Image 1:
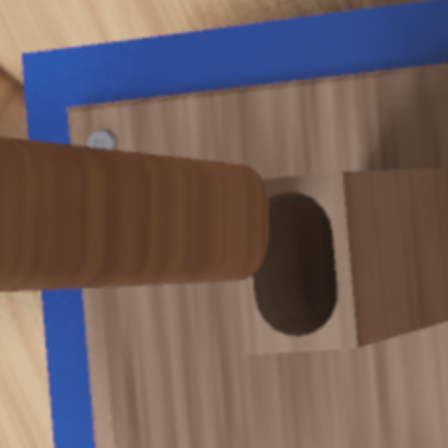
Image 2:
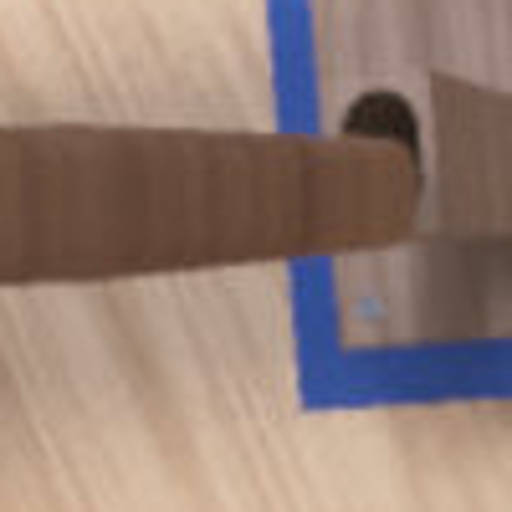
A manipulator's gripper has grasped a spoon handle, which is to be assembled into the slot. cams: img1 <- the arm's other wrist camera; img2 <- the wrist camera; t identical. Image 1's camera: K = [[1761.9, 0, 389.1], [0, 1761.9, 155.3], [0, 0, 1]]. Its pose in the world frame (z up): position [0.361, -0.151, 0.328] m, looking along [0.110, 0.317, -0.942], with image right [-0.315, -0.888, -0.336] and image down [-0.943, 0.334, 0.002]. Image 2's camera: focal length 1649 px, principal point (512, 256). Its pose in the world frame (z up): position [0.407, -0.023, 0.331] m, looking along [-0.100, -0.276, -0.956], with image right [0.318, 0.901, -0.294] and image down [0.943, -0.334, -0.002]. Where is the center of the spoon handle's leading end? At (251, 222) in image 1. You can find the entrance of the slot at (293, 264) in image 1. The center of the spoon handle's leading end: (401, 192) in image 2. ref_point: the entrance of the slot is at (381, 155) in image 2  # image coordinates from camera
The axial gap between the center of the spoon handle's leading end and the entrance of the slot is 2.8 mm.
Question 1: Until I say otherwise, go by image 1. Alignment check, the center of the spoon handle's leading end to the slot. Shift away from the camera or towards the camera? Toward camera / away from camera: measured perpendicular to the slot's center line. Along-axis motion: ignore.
Towards
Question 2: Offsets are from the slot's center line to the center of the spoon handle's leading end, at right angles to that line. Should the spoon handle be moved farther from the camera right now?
No
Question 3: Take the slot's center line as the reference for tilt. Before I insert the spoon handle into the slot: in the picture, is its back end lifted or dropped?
Lifted
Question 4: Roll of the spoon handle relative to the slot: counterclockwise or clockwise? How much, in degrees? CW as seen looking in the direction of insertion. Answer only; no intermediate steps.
Clockwise, 5°
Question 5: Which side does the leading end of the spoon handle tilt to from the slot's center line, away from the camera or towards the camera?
Away
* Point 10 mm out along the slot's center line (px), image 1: (253, 270)
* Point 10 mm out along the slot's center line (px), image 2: (346, 149)
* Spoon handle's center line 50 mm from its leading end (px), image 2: (157, 201)
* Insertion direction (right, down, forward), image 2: [0.29, 0.00, 0.96]
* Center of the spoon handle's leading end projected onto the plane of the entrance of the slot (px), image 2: (410, 193)
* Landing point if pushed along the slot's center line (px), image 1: (262, 221)
